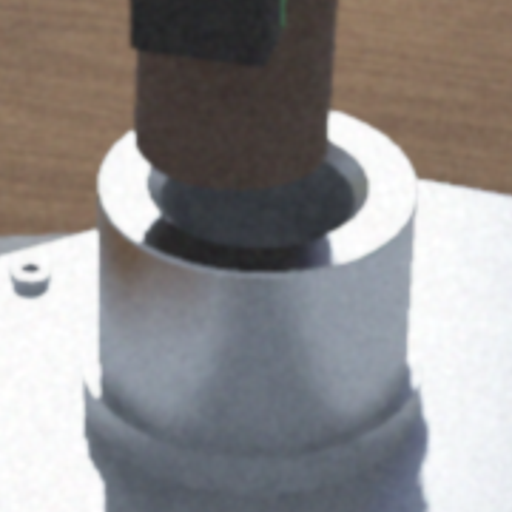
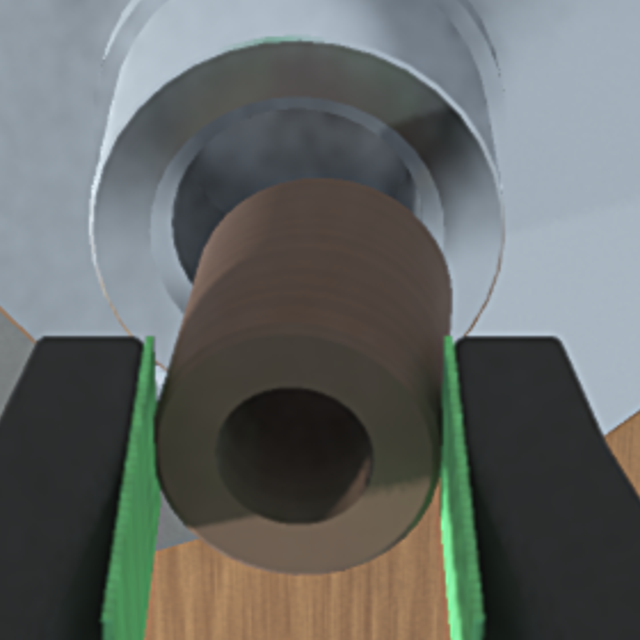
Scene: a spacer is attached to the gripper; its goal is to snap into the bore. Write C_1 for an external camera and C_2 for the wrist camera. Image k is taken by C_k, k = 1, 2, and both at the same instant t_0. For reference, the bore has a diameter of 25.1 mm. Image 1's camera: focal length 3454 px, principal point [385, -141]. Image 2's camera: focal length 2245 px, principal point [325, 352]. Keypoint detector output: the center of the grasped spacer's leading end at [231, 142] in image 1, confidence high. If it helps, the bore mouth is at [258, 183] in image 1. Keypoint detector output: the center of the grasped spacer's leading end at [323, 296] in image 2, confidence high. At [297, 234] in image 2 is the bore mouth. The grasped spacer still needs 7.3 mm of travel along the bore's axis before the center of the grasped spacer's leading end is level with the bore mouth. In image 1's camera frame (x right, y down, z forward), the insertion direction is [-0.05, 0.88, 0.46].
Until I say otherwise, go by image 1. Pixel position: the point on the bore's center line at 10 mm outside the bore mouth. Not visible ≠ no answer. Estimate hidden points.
[260, 117]
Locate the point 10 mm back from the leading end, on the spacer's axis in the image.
[234, 72]
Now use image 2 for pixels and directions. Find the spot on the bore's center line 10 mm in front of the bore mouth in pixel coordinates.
[296, 278]
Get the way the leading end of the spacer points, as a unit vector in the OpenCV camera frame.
[0.08, -0.47, 0.88]
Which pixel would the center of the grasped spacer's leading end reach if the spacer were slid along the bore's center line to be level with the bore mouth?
[324, 263]
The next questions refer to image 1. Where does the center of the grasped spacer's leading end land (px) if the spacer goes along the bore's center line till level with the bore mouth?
[229, 191]
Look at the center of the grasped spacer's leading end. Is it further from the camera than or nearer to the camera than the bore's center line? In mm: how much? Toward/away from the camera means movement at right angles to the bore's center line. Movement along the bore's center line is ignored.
2 mm nearer
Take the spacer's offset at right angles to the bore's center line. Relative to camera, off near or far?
Near
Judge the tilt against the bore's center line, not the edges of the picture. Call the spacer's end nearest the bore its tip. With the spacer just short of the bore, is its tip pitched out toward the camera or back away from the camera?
Out toward the camera
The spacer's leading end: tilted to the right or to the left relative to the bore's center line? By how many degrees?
1° left
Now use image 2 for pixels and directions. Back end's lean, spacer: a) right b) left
b
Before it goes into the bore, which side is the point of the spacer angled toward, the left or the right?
It's angled toward the right.
